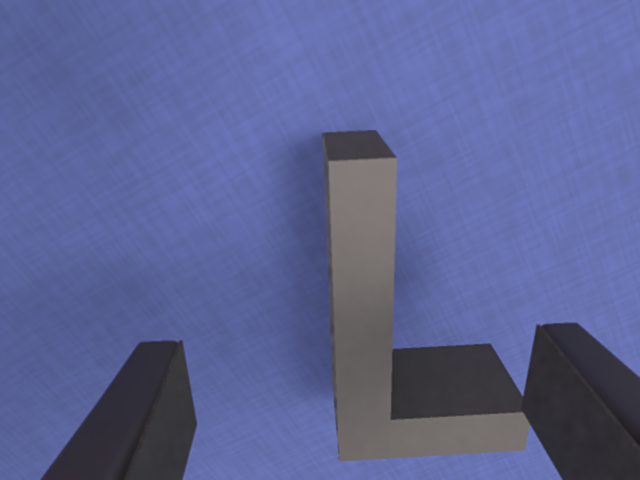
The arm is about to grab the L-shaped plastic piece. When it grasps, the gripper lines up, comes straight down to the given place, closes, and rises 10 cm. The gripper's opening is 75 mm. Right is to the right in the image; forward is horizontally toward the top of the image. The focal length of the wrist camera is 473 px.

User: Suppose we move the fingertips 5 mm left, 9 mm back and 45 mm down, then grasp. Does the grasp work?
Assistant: Yes

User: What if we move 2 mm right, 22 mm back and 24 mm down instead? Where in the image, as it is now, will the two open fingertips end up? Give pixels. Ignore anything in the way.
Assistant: [225, 389] and [486, 377]

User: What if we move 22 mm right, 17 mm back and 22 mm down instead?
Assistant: [292, 375] and [558, 363]
